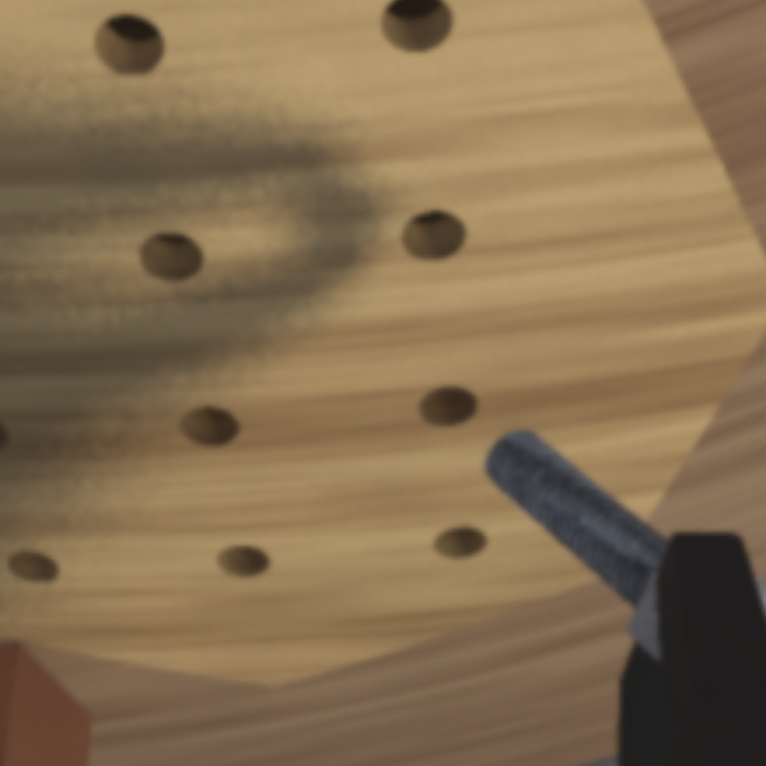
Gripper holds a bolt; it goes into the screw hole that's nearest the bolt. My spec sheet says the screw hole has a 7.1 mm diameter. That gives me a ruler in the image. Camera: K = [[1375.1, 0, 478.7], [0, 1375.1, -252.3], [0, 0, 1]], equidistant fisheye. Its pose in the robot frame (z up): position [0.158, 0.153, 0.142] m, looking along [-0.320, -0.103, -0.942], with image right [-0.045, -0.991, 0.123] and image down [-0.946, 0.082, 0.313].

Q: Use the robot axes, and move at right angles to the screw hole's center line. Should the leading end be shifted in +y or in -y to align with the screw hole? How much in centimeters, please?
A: +y, 0.37 cm
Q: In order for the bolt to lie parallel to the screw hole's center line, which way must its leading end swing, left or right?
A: Right
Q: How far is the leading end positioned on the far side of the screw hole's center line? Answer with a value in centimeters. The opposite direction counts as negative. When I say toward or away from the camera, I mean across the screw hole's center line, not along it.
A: 0.05
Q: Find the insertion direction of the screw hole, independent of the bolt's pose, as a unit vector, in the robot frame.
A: [0.00, 0.00, -1.00]
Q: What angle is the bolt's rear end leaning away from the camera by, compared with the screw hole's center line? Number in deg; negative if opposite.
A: -13
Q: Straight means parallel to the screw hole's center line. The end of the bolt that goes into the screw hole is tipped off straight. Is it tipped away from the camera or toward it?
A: away
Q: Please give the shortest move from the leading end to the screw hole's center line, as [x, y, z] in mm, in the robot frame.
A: [0.2, 3.7, 0.0]
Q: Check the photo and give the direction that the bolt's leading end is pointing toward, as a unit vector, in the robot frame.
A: [-0.23, 0.38, -0.89]
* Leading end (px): (512, 456)
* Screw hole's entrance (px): (433, 235)
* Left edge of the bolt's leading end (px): (483, 468)
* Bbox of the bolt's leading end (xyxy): [483, 428, 540, 484]
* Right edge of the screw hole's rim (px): (466, 230)
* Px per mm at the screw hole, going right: 9.3
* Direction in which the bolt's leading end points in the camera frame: [-0.48, -0.03, 0.88]
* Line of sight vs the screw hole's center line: 39 deg
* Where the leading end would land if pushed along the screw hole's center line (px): (468, 233)
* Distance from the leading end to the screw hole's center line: 0.37 cm
